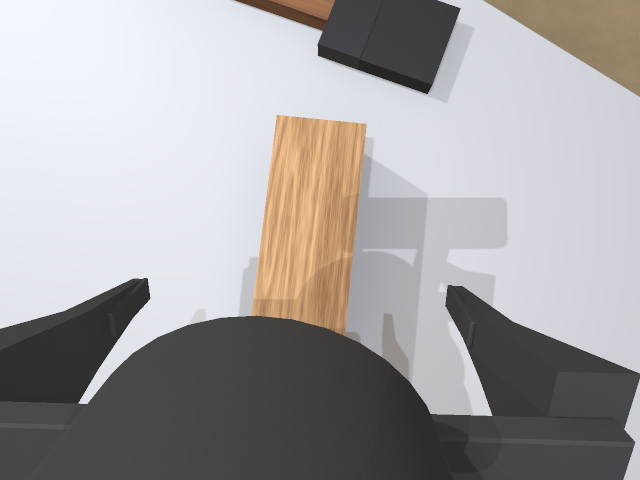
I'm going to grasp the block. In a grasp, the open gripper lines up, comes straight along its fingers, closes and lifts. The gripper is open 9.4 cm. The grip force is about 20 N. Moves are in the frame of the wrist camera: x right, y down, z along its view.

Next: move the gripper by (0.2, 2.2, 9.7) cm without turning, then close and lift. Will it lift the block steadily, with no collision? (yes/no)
yes

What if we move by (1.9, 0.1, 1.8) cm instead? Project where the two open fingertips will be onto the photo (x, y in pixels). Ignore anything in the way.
(223, 286) and (485, 292)

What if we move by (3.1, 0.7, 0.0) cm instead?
(248, 309) and (546, 316)

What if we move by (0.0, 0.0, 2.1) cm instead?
(173, 281) and (428, 287)

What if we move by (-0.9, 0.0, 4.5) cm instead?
(170, 276) and (391, 281)

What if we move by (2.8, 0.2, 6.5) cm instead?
(263, 275) and (462, 280)

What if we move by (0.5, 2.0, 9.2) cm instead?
(228, 306) and (403, 310)

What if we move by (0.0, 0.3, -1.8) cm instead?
(123, 307) and (465, 315)

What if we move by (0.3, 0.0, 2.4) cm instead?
(182, 280) and (433, 286)
